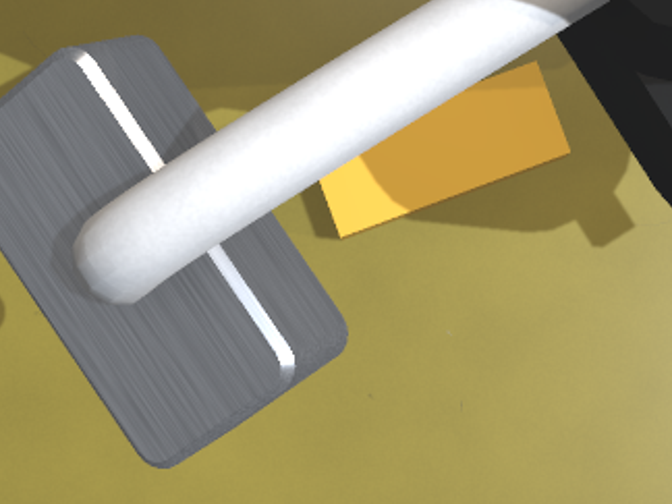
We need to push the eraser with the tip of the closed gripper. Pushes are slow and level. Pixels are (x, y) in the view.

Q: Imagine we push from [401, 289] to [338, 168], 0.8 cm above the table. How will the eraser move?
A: It slides, and turns clockwise by about 35° (seen from above).
